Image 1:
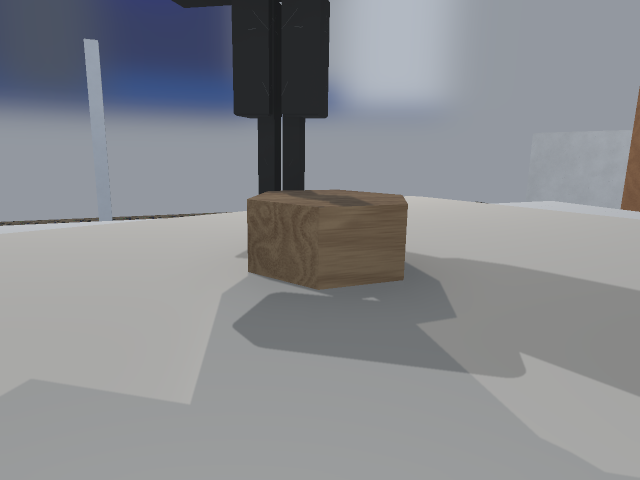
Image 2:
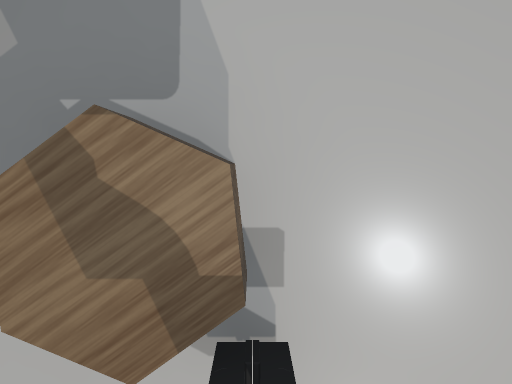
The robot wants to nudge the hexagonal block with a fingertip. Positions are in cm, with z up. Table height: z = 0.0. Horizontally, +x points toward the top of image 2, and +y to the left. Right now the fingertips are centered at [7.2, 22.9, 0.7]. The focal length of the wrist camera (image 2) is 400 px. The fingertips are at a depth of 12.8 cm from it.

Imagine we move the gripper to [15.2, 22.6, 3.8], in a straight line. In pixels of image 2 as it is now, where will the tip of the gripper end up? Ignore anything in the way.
[265, 82]

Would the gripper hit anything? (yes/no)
yes

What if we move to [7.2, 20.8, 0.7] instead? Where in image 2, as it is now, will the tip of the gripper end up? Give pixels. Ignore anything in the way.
[319, 355]
